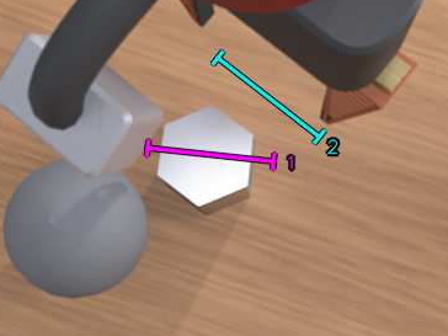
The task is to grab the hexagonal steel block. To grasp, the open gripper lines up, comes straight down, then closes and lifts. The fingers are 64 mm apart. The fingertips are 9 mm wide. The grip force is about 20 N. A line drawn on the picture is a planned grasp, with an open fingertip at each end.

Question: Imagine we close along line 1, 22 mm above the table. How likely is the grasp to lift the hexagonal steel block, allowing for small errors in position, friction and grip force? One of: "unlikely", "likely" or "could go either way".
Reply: likely
